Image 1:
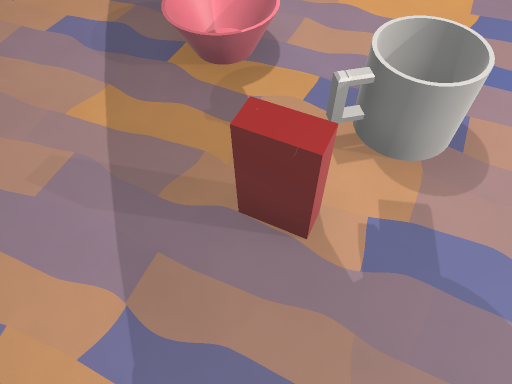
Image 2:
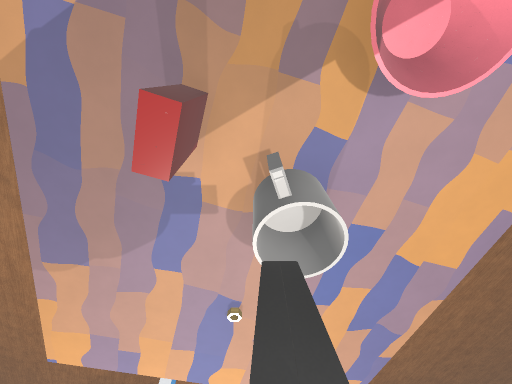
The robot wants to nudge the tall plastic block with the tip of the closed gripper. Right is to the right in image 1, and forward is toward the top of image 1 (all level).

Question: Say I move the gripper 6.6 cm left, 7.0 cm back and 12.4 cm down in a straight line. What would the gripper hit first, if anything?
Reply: The tall plastic block
